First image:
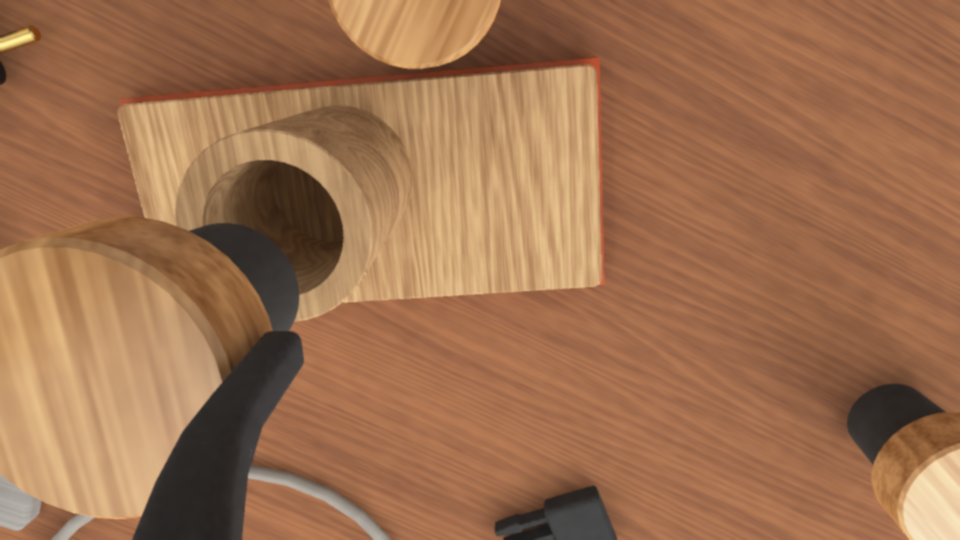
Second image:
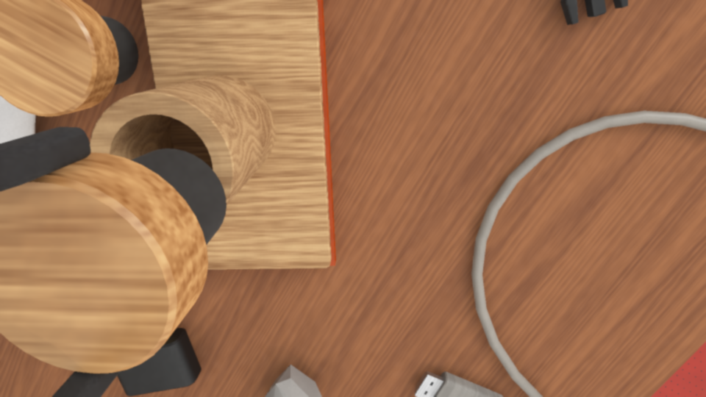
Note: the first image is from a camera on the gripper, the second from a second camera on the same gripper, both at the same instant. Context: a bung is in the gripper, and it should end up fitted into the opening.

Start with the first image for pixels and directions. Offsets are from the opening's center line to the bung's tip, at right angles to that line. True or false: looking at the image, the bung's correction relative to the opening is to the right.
True
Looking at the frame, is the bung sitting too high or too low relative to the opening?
Too low
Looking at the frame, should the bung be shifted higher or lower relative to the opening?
Higher
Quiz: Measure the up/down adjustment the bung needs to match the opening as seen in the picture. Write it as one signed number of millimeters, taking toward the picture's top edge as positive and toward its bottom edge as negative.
+8.8 mm
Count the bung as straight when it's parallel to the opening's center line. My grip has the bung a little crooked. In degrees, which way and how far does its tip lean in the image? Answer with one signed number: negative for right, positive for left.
-2°
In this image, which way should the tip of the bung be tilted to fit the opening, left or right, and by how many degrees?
Left, 2 degrees
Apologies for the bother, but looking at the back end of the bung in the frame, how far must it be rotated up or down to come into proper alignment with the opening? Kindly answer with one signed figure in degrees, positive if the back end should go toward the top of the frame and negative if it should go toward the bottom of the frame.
-3°
